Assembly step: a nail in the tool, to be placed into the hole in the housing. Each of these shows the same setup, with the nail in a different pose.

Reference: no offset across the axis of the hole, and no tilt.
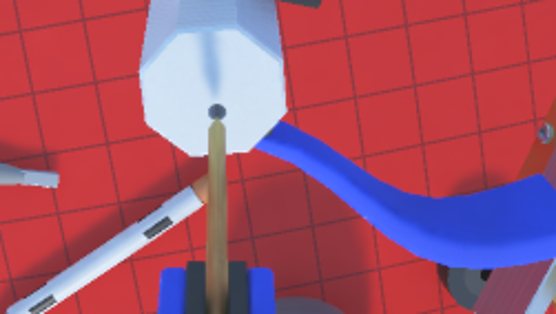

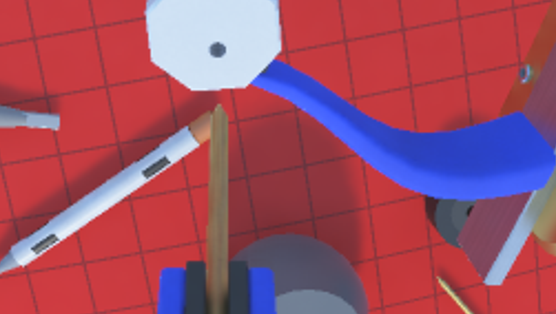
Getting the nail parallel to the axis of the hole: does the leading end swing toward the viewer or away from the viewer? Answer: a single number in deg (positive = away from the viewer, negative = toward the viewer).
0
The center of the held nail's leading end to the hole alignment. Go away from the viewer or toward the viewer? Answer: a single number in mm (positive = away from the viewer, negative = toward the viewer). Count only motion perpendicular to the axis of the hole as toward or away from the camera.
-0.1
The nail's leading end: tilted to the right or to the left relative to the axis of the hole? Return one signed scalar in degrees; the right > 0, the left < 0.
1
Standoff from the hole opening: 20.0 mm

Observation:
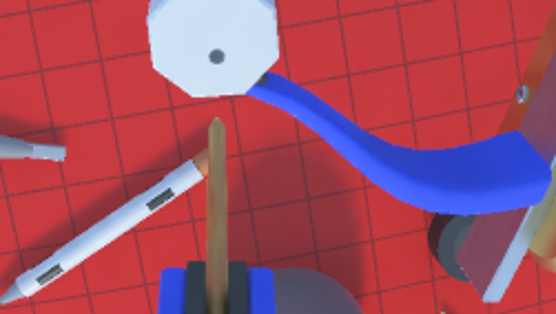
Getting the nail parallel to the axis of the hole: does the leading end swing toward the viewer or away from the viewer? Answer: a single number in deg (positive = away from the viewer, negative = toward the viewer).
0
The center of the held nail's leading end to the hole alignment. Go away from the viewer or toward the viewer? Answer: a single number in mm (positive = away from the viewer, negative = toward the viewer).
0.0
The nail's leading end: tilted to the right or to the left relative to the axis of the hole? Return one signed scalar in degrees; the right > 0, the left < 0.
0
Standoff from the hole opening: 24.7 mm

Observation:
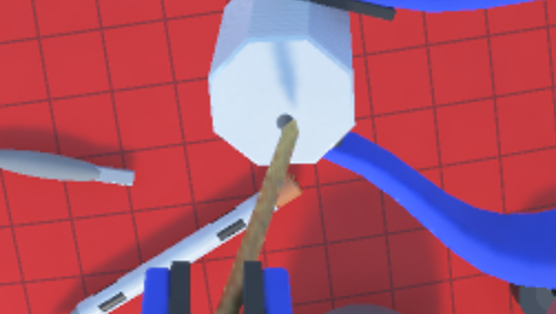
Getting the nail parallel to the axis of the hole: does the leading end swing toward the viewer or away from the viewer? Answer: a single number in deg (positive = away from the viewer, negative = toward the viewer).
0
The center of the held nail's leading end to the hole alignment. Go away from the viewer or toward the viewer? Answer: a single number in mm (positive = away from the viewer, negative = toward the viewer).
1.3
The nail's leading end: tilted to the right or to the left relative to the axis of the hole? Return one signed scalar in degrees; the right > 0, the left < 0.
8
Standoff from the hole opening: 1.5 mm

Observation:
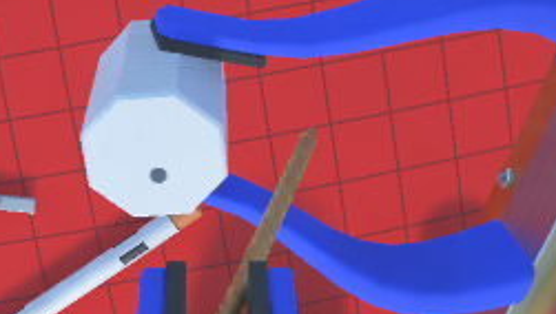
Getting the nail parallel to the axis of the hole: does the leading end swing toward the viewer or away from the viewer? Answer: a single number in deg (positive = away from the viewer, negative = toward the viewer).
-2
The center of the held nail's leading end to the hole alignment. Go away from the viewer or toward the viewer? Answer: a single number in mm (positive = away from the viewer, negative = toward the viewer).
8.7
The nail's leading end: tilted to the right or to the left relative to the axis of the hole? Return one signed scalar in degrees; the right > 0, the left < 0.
16
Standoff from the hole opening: 0.6 mm
